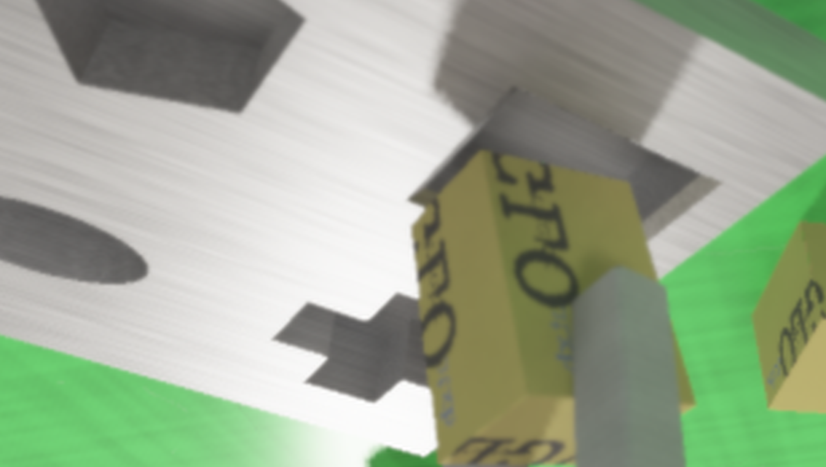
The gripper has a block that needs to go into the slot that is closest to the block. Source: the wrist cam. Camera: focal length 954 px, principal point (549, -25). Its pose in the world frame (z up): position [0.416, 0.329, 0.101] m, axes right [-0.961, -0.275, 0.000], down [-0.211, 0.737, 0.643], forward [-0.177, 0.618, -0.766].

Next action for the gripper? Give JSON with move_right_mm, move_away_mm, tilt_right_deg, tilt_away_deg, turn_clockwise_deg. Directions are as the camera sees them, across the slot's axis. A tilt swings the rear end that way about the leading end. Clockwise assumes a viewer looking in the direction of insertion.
{"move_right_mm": 6.0, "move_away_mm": 4.1, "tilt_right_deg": -12, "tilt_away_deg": -6, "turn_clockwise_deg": -1}
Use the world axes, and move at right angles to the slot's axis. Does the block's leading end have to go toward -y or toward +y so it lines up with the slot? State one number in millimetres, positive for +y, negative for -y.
2.4
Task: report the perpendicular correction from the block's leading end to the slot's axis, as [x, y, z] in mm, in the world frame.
[-6.8, 2.4, 0.0]
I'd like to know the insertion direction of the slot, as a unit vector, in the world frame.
[0.00, 0.00, -1.00]
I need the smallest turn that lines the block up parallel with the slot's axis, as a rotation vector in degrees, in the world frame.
[3, 13, 0]
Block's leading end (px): (520, 202)
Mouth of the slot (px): (562, 191)
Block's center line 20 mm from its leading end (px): (549, 340)
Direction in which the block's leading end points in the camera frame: [-0.20, -0.71, 0.68]
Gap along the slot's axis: 5.0 mm
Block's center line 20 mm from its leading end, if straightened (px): (516, 335)
